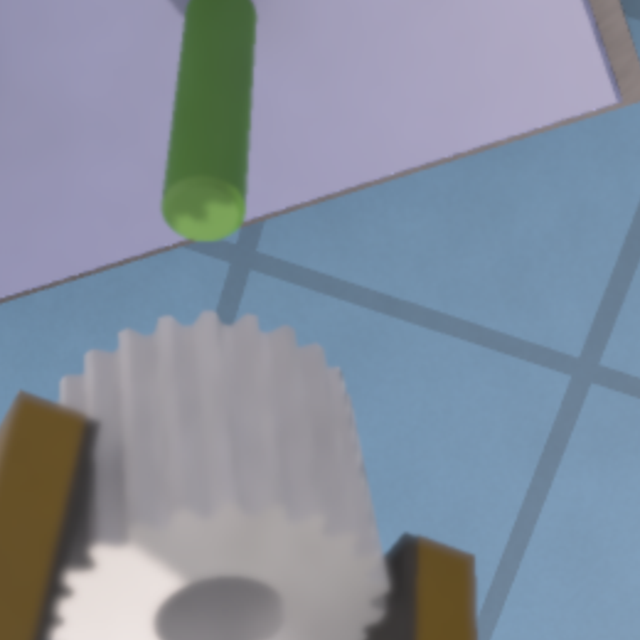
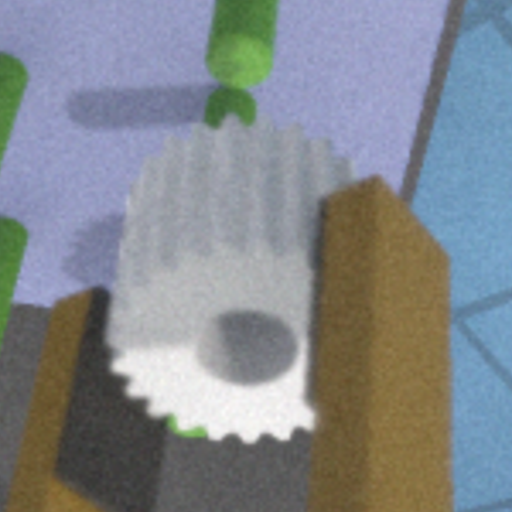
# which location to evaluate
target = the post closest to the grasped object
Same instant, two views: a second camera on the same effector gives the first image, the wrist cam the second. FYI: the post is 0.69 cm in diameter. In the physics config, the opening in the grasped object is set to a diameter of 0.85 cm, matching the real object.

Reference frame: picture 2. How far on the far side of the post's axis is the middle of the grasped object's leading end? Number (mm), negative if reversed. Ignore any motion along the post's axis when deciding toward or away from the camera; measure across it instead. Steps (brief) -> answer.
Picture 2: leading end at (250, 216), post at (238, 65)
Picture 1: leading end at (200, 425), post at (203, 214)
Let g be the gap along the axis, d the offset away from picture 2's camera, and s the offset to the right in picture 2
s ≈ 2.8 mm
In picture 2 it looks 13.2 mm out along the axis: 0.62 g + 0.78 d - 0.01 s = 13.2
In picture 1 it looks 1.2 mm across the axis (right is positive): -0.87 d + 0.5 s = 1.2
Solving: g = 21.0 mm, d = 0.2 mm
So: 0.2

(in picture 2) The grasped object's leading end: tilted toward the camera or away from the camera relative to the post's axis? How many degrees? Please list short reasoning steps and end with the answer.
Leading end at (250, 216)
10 mm back along its center line: (247, 290)
If it were straight, that would be at (241, 300)
The difference has a component of 9.8 px toward the camera
At about 7.9 px/mm, that's 9.8 / 7.9 = 1.2 mm
Its back end leans asin(1.2 / 10) = 7° that way, so its leading end points away from the camera
So: away, 7°

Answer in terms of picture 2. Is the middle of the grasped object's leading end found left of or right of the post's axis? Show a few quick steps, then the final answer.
Leading end at (250, 216), post at (238, 65)
Gap along the axis ≈ 21.0 mm
Pushed straight on, it lands at (265, 70)
Its miss has a component of 27.1 px right
Scale that way ≈ 9.86 px/mm
Offset = 27.1 / 9.86 = 2.7 mm
So: right
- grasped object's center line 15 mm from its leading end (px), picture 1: (217, 591)
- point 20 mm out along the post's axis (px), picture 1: (187, 390)
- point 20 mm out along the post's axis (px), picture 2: (220, 203)
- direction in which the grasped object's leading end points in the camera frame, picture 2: [-0.06, -0.49, 0.87]
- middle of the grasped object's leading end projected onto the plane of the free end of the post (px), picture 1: (215, 238)

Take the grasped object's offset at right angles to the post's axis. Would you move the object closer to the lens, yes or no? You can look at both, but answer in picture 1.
Yes
